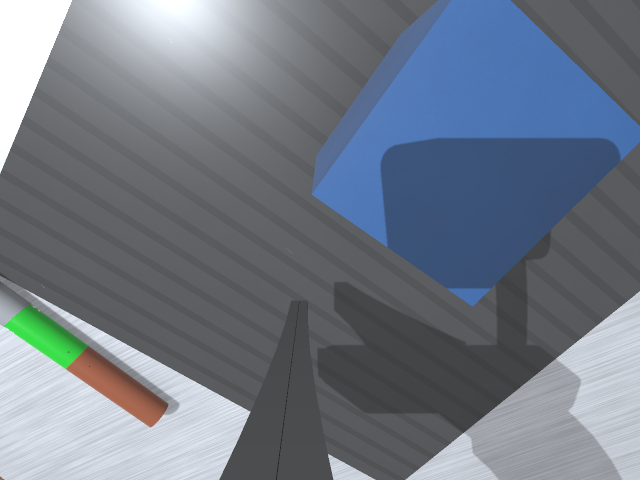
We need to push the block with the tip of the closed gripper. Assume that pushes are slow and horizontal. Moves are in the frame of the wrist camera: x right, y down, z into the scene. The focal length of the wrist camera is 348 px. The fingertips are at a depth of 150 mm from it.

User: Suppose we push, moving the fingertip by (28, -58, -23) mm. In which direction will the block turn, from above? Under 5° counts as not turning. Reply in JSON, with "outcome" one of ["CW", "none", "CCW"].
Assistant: {"outcome": "CW"}

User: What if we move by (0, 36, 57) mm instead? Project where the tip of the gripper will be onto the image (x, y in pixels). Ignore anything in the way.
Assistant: (305, 355)

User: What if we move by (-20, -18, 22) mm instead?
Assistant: (262, 270)

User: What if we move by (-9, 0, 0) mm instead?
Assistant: (278, 316)

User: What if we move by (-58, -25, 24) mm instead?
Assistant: (187, 255)
